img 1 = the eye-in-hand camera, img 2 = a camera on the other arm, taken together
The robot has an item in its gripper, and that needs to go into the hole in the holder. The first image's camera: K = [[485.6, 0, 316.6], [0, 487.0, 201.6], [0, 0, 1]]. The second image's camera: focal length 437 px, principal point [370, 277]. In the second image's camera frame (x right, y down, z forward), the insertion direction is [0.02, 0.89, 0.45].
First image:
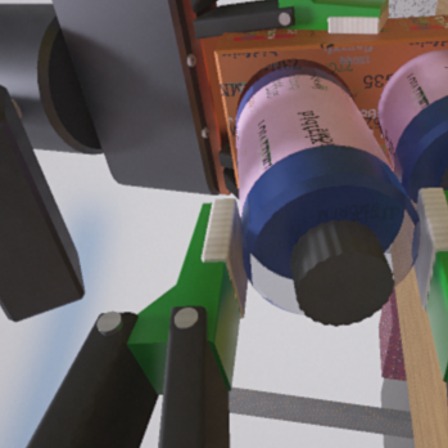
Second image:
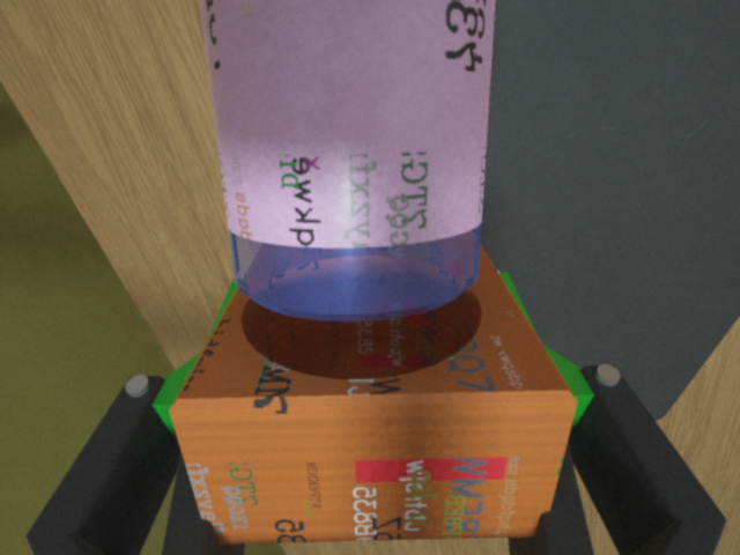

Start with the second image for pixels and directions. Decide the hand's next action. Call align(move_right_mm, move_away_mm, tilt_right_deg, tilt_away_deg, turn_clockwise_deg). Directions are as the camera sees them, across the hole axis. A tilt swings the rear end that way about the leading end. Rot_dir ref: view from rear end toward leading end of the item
align(0.6, 0.1, 0, -8, 0)
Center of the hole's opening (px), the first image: [296, 118]
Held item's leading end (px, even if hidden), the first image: [296, 123]
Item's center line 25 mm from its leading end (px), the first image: [305, 154]
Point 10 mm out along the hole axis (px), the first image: [296, 129]
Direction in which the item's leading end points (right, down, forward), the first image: [-0.16, -0.55, 0.82]
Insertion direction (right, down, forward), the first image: [-0.02, -0.56, 0.83]
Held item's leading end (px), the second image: [357, 277]
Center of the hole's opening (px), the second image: [361, 302]
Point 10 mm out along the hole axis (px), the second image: [360, 256]
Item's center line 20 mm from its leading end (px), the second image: [354, 171]
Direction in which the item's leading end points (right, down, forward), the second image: [0.02, 0.95, 0.32]
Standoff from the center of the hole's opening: 6 mm
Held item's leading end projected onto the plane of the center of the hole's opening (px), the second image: [358, 303]
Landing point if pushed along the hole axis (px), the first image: [296, 117]
